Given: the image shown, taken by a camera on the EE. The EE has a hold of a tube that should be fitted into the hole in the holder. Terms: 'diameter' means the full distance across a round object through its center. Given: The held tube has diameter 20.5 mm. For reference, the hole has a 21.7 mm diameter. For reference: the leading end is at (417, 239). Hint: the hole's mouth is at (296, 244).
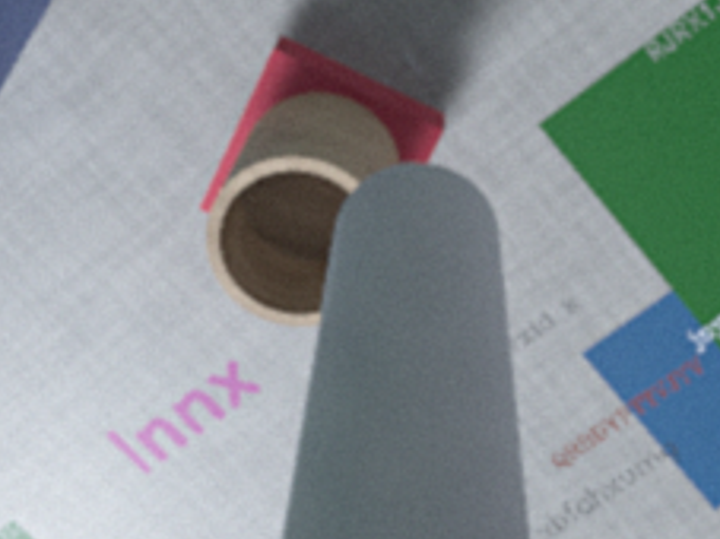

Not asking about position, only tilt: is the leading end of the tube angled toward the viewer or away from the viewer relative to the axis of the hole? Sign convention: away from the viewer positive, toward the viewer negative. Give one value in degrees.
-1
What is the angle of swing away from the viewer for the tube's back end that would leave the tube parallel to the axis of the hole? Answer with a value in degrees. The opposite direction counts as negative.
-1
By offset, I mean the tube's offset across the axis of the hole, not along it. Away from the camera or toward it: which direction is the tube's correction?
Away from the camera.
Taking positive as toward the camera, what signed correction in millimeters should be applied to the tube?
-11.7 mm
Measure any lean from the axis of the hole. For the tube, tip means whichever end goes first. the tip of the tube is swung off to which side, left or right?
left
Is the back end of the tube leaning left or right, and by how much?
Right, 2°
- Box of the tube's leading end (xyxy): [335, 162, 499, 313]
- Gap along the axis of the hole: 18.3 mm
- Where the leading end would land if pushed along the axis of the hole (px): (422, 190)
